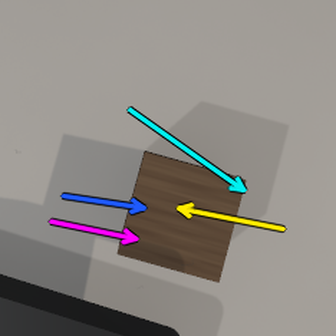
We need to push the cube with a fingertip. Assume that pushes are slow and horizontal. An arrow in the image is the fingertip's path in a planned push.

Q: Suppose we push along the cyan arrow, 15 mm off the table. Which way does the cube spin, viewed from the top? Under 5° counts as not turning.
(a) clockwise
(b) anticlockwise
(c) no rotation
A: a
